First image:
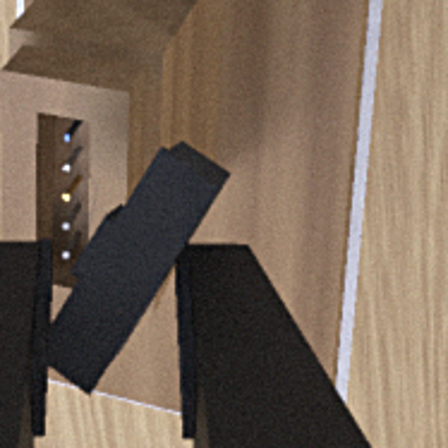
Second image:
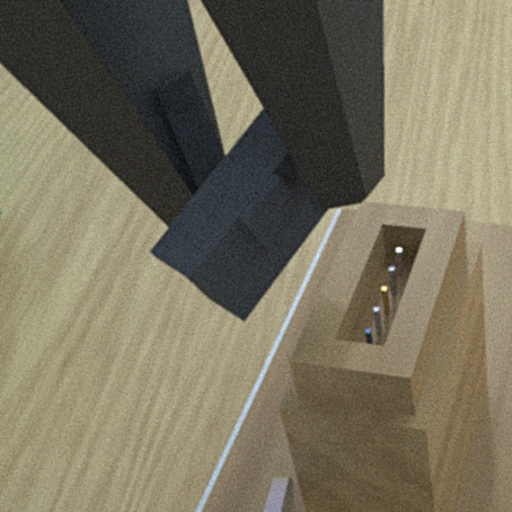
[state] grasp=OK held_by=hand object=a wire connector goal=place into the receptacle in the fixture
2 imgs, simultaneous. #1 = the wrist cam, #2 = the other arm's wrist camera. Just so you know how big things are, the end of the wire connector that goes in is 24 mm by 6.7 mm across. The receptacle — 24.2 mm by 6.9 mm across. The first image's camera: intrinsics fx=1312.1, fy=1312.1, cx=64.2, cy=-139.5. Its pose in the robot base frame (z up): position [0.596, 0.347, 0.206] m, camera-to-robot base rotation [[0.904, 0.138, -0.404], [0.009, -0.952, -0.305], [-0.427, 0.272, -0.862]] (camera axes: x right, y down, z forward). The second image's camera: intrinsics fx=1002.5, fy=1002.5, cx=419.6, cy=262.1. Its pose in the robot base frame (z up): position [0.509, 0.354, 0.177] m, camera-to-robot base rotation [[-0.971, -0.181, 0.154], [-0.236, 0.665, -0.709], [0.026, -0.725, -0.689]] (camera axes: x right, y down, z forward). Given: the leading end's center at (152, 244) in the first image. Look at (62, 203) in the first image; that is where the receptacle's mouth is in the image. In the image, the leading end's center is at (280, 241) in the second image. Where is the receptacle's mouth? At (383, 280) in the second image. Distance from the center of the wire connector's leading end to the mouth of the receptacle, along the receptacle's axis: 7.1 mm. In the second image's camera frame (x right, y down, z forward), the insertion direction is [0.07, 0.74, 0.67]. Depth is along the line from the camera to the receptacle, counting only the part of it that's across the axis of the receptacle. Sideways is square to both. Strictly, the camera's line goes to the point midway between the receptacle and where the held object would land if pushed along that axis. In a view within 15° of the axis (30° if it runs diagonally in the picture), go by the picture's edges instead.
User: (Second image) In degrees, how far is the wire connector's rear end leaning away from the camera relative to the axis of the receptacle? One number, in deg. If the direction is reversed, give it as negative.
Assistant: -20

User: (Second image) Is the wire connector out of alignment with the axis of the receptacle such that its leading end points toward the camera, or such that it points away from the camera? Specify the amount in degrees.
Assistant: Away, 20 deg

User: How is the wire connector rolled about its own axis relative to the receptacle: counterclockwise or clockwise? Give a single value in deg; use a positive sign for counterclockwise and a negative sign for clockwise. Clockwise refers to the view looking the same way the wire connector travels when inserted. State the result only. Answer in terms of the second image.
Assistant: -25

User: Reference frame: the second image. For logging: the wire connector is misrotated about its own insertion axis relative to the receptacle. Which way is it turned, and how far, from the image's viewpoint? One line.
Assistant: clockwise 25 degrees

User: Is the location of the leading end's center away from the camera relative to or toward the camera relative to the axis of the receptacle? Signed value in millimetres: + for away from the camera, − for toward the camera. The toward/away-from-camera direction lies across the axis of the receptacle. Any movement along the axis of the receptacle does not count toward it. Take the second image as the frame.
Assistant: 3.9

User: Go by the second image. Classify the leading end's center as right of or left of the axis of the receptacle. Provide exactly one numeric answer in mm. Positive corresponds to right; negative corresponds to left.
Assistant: -13.2

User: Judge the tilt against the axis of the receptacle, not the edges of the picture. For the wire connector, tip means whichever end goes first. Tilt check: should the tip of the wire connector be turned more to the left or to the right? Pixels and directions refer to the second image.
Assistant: left

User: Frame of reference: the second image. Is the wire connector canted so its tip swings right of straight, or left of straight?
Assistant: Right

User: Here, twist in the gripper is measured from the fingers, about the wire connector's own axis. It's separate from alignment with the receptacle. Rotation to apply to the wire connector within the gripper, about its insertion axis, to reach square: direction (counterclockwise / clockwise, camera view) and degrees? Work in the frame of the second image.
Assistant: counterclockwise, 32°

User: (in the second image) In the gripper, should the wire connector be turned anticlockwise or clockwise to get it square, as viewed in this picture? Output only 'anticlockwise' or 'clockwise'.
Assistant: anticlockwise
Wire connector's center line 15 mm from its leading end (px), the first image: (127, 268)
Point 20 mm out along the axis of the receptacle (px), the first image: (1, 297)
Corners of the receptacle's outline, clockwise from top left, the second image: (382, 223), (426, 228), (384, 346), (334, 339)
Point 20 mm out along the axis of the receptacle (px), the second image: (368, 167)
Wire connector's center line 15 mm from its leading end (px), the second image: (238, 189)
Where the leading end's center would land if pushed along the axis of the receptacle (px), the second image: (288, 278)
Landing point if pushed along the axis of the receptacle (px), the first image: (168, 212)
